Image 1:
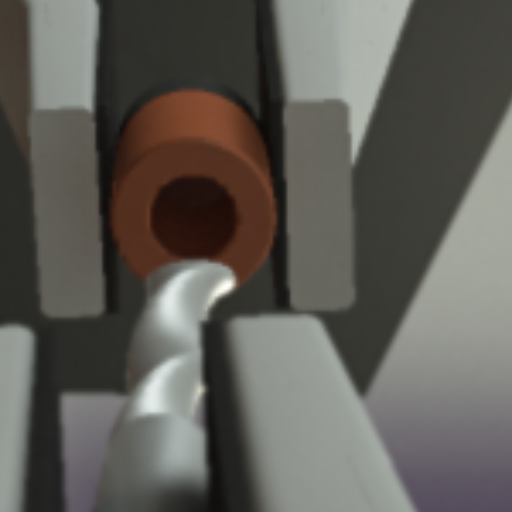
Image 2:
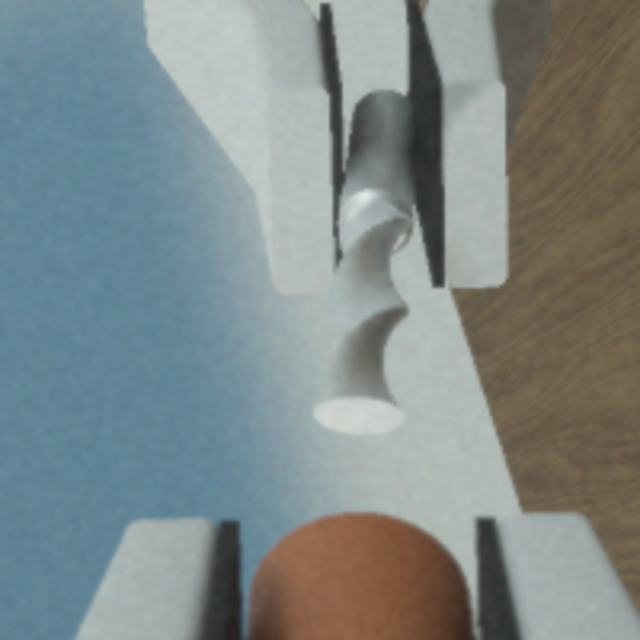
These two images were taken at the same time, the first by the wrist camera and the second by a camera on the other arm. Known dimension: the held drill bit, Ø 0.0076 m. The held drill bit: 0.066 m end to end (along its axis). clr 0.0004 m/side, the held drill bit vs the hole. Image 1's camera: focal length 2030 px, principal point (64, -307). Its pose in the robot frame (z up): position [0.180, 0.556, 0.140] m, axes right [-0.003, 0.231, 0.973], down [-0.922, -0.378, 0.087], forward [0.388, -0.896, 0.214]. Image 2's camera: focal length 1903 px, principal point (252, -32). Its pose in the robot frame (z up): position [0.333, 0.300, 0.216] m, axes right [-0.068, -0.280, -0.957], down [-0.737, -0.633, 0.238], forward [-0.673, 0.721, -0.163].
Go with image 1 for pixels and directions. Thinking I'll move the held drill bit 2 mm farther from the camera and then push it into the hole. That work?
Not yet. Tilt the held drill bit's back end 4 degrees right, pivoting on its leading end. Then make that move, and push it straight in.
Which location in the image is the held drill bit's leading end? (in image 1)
(190, 280)
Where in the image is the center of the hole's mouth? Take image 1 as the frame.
(193, 218)
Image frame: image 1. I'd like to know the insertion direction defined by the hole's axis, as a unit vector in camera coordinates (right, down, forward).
[0.05, -0.06, 1.00]
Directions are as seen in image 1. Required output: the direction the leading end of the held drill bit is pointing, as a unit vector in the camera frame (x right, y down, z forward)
[0.11, -0.05, 0.99]
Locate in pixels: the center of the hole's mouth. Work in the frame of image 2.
(359, 606)
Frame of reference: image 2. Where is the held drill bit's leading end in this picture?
(359, 416)
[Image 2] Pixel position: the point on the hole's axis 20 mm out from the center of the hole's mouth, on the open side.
(355, 457)
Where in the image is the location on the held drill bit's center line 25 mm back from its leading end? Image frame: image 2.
(371, 278)
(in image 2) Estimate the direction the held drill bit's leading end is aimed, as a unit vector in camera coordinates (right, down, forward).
[-0.10, 0.29, -0.95]
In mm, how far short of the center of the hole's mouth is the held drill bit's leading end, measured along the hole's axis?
23 mm
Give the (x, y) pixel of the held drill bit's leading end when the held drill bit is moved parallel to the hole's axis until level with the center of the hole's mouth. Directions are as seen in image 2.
(364, 580)
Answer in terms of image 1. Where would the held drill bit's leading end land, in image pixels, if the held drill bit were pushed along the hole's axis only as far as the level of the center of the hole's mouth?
(187, 197)
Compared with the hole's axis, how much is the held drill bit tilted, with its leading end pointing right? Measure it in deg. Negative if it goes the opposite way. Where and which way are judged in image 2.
-4
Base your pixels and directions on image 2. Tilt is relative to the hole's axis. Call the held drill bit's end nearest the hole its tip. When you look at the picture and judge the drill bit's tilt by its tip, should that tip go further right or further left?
The tip should go further right.
